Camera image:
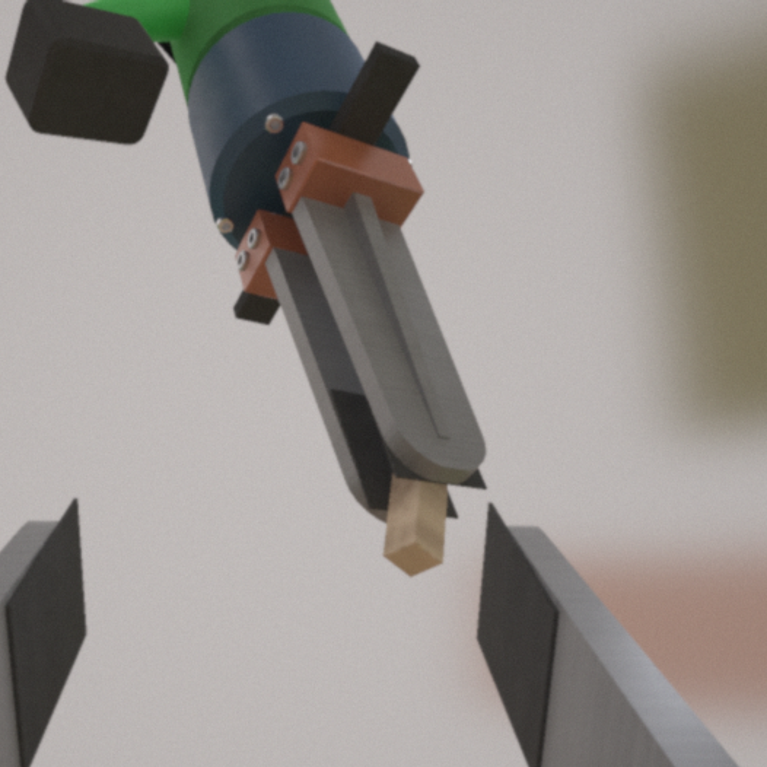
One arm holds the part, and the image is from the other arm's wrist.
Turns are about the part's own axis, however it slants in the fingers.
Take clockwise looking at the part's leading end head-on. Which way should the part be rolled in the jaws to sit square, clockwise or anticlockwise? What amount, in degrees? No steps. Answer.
Anticlockwise, 18 deg
